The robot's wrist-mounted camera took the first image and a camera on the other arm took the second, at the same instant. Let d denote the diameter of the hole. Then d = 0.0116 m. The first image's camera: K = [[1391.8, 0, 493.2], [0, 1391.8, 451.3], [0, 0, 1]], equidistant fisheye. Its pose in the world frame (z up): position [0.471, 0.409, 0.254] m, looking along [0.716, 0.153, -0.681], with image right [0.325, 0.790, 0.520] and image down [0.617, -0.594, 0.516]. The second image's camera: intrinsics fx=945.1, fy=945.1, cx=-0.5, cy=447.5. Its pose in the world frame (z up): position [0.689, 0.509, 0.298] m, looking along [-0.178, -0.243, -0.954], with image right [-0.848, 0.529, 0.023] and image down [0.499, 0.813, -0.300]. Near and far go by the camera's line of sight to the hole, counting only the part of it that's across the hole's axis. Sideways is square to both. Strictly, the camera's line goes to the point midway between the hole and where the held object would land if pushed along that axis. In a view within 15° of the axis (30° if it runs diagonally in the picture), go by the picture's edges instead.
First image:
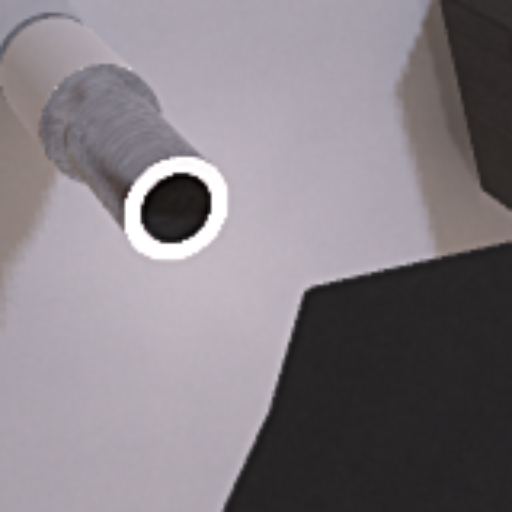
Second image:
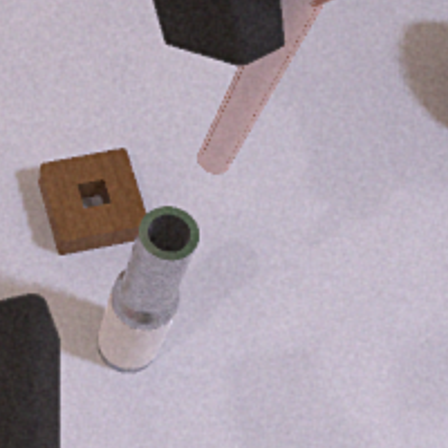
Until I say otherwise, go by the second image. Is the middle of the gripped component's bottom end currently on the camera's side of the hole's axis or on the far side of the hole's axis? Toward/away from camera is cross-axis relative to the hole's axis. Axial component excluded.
camera's side
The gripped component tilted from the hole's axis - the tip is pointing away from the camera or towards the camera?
towards
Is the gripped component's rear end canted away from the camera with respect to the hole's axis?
yes
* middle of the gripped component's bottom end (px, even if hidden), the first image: (405, 360)
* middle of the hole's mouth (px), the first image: (176, 208)
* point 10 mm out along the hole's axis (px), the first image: (200, 235)
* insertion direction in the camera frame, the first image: [-0.52, -0.52, 0.68]
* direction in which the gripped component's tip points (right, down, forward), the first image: [-0.41, -0.41, 0.82]
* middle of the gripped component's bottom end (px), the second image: (213, 161)
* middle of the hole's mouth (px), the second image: (169, 233)
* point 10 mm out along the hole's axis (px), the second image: (176, 213)
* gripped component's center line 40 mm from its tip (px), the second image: (295, 3)
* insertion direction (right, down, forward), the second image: [-0.02, 0.30, 0.95]
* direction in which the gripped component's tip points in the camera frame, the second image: [-0.16, 0.43, 0.89]
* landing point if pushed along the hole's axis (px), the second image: (167, 272)
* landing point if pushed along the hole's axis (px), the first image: (249, 206)
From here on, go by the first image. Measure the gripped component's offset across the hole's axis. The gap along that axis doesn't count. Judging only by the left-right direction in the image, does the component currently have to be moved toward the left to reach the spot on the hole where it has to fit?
Yes
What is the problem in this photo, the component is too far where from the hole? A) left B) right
B
